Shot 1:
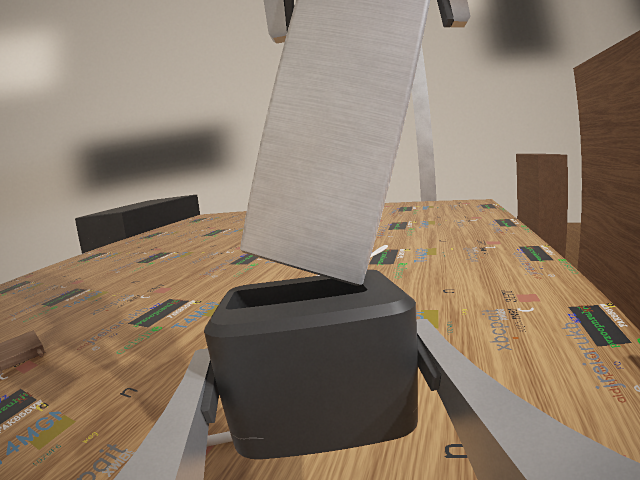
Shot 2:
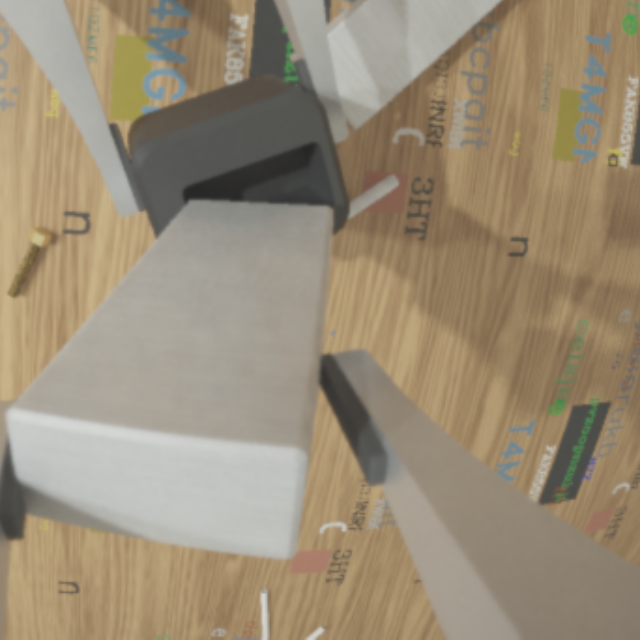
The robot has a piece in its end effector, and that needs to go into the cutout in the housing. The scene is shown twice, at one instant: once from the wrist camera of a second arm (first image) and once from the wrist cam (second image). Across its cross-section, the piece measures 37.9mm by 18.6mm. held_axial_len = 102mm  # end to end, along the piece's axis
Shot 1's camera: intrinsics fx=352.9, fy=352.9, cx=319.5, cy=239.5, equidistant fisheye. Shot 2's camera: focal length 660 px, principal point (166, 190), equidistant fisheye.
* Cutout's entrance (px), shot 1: (295, 291)
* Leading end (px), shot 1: (305, 262)
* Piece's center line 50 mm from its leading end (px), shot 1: (342, 101)
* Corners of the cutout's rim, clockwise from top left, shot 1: (234, 290), (355, 275), (369, 291), (224, 310)
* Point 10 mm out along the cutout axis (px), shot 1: (291, 258)
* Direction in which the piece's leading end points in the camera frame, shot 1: [-0.22, 0.95, 0.23]
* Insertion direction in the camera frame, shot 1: [0.12, 0.98, 0.13]
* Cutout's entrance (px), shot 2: (260, 198)
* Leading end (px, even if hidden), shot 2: (259, 236)
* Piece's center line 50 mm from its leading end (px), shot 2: (225, 318)
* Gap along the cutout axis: 7 mm
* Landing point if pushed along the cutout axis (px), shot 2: (253, 227)
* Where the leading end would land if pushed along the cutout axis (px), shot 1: (308, 283)
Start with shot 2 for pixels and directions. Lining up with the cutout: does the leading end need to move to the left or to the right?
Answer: Right
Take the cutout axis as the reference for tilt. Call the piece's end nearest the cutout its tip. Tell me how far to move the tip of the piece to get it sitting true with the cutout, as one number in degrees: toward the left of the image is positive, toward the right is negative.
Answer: 20.4°
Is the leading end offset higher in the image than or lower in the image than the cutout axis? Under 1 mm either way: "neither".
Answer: Lower
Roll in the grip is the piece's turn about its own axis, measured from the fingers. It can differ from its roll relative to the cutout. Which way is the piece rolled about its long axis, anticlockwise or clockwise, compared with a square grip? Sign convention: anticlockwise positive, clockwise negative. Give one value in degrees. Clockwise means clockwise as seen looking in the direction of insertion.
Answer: -5.9
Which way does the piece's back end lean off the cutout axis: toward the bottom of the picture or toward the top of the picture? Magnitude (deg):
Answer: Up, 1.4 deg
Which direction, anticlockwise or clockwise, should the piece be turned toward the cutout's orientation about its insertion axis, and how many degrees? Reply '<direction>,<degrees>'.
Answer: anticlockwise,17.1
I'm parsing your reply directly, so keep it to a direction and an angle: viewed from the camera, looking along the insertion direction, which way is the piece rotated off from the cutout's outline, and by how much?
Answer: clockwise 17.1°
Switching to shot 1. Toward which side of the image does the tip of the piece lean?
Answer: Left
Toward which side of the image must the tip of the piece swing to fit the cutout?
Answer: Right
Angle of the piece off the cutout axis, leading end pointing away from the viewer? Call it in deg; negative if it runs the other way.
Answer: +7.9
